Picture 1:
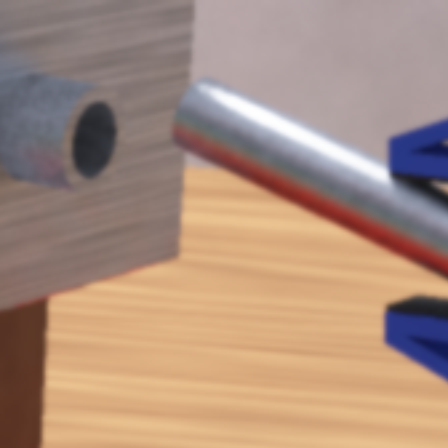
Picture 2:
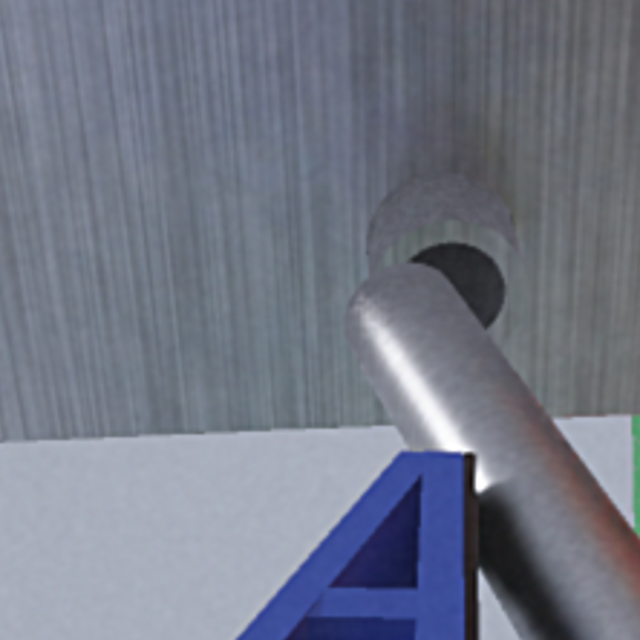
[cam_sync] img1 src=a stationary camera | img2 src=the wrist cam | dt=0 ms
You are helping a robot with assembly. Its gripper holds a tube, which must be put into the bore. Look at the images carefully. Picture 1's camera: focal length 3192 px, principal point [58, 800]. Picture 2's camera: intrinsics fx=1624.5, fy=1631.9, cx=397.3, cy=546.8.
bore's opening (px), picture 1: [94, 140]
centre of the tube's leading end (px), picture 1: [194, 112]
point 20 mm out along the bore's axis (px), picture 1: [247, 170]
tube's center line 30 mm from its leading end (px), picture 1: [423, 224]
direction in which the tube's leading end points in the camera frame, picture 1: [-0.78, -0.48, 0.41]
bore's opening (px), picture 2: [449, 294]
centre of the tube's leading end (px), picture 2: [401, 318]
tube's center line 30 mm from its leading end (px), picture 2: [562, 561]
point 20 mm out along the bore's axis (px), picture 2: [474, 434]
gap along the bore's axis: 10.5 mm
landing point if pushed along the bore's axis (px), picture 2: [393, 251]
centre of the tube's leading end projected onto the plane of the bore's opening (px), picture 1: [115, 97]
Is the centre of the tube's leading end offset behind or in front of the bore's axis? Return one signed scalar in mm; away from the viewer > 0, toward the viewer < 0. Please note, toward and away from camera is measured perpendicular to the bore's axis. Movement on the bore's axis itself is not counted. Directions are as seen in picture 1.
+2.5
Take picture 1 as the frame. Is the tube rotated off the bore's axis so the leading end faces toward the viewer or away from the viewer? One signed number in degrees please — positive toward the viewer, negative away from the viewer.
+4
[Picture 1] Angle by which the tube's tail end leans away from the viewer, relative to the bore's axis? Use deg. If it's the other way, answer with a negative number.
+4
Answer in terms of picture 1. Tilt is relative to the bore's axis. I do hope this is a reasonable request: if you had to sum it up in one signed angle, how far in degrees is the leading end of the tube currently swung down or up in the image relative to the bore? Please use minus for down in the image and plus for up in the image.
+13°
